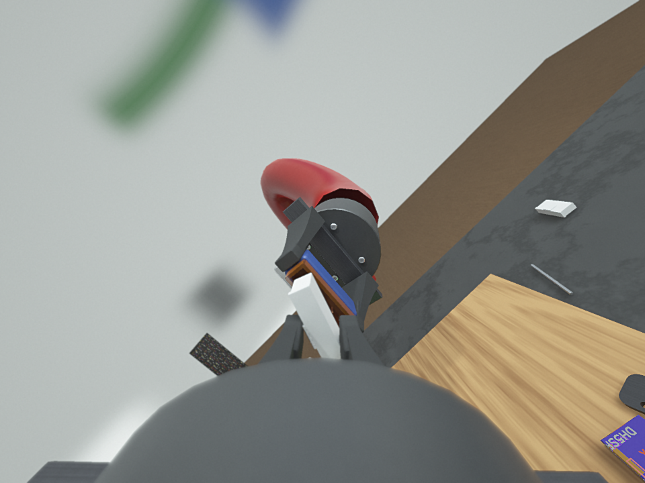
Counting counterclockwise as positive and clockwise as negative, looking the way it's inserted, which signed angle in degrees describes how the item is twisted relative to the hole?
-15°

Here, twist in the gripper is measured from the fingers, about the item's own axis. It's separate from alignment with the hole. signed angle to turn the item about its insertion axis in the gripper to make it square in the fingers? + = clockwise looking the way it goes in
+26°

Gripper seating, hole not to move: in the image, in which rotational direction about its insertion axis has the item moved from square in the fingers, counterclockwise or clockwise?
Counterclockwise
